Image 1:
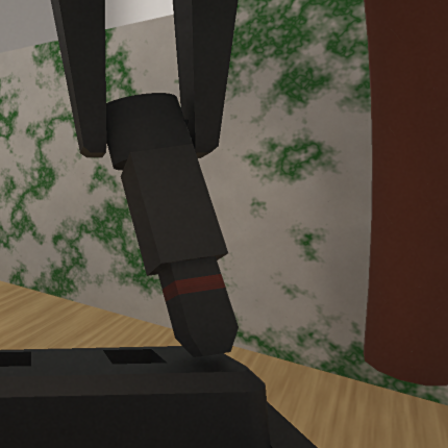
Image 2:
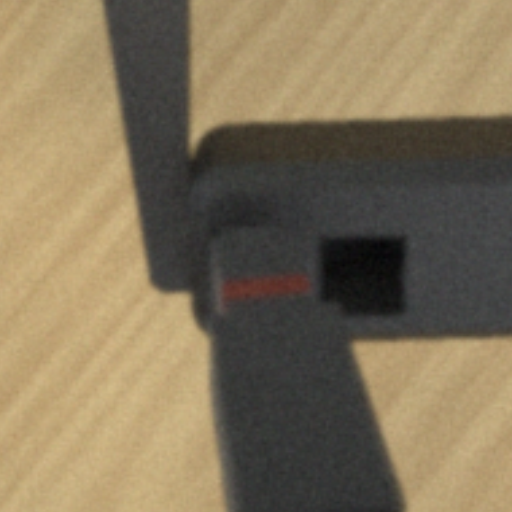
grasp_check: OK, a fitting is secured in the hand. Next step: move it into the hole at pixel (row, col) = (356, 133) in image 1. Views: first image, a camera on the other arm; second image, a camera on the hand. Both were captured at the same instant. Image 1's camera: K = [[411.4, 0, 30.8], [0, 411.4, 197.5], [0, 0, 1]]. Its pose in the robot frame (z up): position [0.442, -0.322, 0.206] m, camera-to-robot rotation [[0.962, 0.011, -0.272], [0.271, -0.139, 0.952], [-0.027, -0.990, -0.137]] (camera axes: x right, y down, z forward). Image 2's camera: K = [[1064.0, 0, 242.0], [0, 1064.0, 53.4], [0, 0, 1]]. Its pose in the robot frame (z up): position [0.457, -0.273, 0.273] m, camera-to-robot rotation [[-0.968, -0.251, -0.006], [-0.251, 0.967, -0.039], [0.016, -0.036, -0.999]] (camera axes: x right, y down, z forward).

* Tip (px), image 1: (211, 354)
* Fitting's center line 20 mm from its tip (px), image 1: (174, 228)
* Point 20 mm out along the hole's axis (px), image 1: (127, 229)
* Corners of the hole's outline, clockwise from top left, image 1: (102, 350), (151, 349), (167, 362), (112, 364)
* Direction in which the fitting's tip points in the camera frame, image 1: [0.14, 0.91, -0.39]
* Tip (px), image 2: (248, 245)
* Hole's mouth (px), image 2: (362, 276)
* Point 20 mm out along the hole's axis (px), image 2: (396, 386)
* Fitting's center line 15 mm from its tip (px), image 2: (275, 363)
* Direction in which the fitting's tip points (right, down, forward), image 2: [-0.14, -0.47, 0.87]
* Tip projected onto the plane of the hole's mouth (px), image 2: (247, 241)
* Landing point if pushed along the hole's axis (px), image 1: (212, 361)
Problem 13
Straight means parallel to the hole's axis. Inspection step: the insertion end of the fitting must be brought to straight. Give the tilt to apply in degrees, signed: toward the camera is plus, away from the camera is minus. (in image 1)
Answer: -14°
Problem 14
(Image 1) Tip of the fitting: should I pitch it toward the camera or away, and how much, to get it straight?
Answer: Away, 14°
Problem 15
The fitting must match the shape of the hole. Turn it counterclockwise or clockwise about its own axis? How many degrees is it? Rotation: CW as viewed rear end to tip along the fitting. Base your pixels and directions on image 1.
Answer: 0°
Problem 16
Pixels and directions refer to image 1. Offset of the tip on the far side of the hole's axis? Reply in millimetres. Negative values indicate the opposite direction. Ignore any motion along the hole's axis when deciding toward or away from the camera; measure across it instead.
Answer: -0.4
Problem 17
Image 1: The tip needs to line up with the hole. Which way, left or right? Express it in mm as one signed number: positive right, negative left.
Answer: -11.5
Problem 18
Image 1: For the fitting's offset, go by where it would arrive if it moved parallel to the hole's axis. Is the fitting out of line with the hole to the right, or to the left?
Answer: right
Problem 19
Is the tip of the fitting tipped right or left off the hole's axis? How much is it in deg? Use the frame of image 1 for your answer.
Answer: Right, 12°
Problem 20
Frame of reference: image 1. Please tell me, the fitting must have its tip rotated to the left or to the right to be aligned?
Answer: To the left.
